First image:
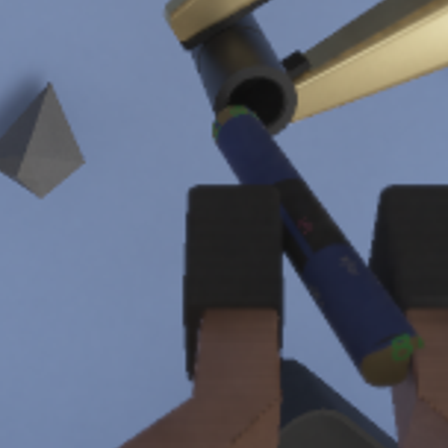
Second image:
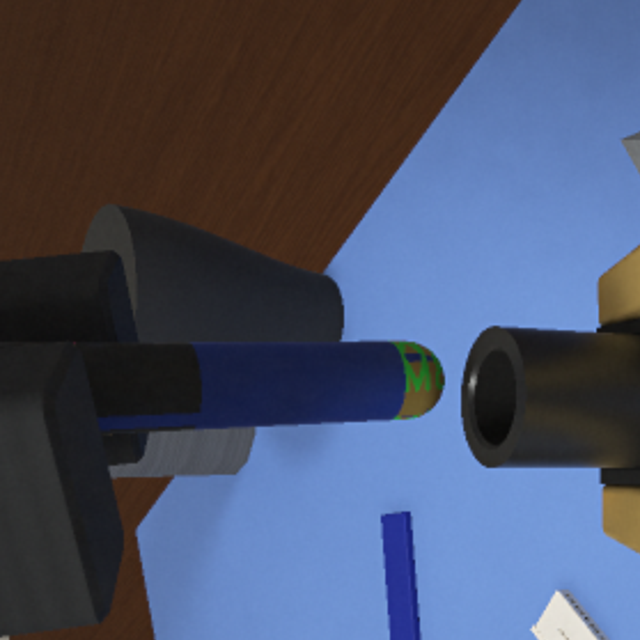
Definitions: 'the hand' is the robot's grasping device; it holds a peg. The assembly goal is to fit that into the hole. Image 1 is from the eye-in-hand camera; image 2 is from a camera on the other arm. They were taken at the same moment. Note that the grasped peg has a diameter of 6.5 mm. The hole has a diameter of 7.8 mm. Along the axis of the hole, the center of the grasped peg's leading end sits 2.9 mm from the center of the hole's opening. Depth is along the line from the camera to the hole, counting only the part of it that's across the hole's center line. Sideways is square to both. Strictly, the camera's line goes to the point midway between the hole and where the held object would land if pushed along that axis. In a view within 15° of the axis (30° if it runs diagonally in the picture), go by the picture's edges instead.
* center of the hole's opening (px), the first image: (256,104)
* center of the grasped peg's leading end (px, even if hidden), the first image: (229,119)
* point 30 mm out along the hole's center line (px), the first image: (314,226)
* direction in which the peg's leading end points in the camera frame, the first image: [-0.31, -0.52, 0.80]
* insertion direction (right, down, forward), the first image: [-0.19, -0.53, 0.83]
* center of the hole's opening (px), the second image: (491,397)
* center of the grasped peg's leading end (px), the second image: (438,379)
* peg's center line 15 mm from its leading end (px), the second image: (268,384)
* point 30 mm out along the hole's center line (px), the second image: (103,386)
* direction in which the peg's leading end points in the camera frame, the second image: [0.89, -0.05, 0.46]
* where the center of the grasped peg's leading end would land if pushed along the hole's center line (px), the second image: (469,380)
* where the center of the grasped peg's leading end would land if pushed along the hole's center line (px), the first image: (225,110)

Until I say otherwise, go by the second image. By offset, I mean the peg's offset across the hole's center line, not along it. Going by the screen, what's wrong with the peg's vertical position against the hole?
It's high

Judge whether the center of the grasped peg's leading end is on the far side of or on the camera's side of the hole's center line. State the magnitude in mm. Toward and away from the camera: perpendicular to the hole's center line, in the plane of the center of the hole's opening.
4 mm to the far side

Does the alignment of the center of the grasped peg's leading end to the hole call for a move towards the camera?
yes

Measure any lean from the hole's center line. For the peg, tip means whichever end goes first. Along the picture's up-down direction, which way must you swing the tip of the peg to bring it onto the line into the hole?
Downward

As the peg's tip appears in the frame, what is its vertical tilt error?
Tip tilted up

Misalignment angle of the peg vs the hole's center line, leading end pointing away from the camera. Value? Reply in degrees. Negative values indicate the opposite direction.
6

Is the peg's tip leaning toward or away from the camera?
It's leaning away from the camera.
